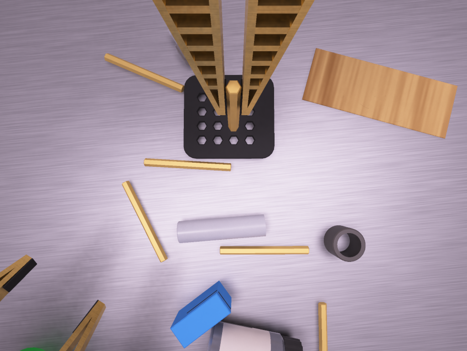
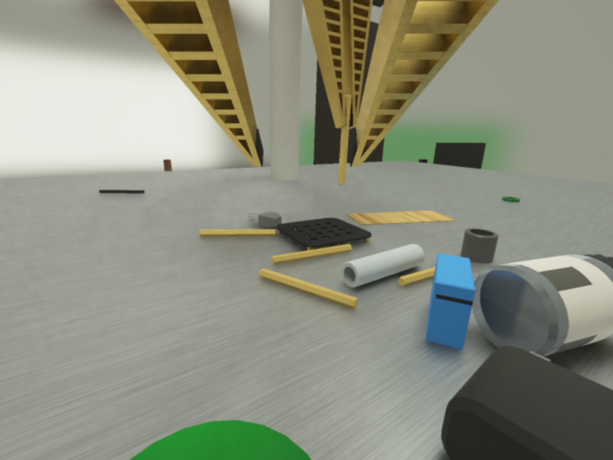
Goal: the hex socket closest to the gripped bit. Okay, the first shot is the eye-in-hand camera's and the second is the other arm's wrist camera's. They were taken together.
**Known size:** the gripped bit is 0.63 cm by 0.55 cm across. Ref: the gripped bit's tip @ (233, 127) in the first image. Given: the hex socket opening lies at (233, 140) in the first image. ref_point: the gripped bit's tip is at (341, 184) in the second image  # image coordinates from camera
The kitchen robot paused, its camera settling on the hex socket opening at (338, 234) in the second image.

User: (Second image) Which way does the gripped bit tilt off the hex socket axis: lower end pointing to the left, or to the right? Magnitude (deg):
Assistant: 0°
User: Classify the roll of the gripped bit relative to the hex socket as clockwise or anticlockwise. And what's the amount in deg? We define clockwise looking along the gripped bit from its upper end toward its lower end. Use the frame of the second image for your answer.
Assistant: Hard to tell from this view: somewhere between 9° clockwise and 20° anticlockwise. A closer look or another angle would help.
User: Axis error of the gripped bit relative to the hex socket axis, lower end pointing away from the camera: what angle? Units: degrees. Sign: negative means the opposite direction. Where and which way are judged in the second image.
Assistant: 0
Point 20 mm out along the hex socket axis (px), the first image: (233, 134)
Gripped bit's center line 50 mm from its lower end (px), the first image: (233, 101)
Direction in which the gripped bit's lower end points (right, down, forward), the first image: [0.00, 0.07, 1.00]
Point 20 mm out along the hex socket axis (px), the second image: (339, 212)
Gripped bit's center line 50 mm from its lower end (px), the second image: (345, 119)
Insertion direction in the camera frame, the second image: [-0.03, 0.95, 0.30]
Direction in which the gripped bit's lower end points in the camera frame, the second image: [-0.03, 0.95, 0.30]
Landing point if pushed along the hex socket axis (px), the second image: (338, 234)
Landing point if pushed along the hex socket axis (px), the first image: (233, 140)
